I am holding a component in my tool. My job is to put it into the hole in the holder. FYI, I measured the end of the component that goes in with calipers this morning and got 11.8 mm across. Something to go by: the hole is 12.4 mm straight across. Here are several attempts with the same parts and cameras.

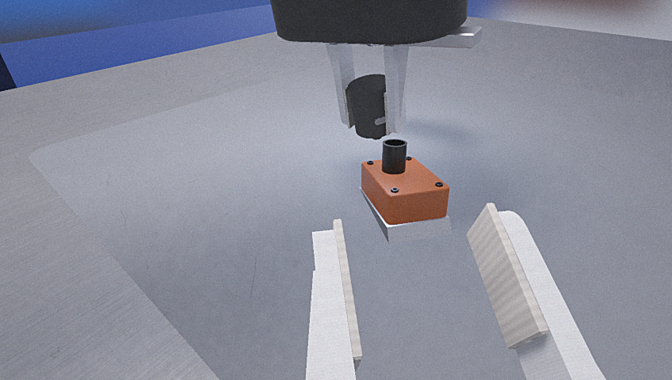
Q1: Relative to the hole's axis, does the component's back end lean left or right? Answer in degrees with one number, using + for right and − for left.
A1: -8.3
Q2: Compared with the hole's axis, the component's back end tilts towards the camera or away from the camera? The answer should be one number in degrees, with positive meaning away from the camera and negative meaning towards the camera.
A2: -14.0

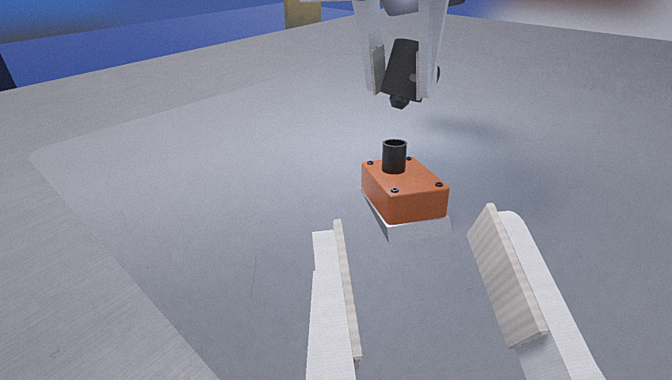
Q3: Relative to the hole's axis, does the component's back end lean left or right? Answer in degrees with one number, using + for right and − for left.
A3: 14.4
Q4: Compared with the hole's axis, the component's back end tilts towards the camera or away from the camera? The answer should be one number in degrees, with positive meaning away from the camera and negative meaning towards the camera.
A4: 15.9

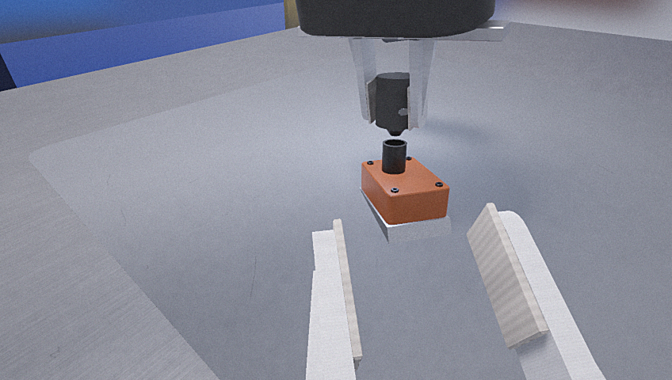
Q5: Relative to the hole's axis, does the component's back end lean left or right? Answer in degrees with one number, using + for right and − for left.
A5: 0.0
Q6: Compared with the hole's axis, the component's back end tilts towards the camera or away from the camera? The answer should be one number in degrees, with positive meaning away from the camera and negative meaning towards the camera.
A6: 0.0
